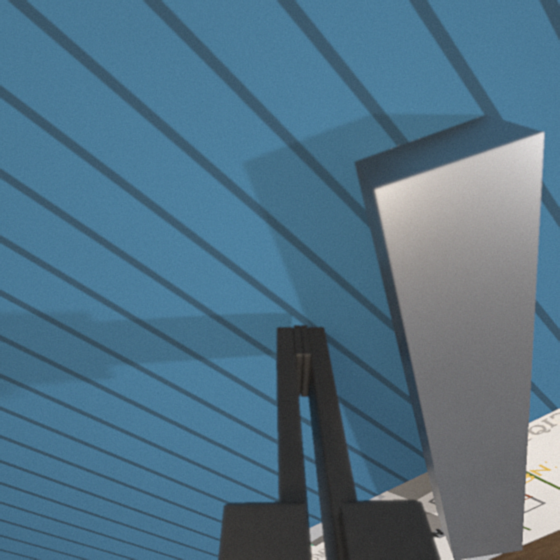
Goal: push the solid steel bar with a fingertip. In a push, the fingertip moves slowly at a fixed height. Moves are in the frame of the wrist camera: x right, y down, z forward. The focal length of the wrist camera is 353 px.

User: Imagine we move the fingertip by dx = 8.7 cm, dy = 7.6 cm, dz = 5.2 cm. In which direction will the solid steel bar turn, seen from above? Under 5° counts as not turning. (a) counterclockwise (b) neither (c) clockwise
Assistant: a

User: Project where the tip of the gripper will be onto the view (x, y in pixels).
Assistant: (464, 476)

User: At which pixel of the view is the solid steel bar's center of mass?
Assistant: (464, 416)

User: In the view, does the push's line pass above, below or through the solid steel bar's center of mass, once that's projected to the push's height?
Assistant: Below it
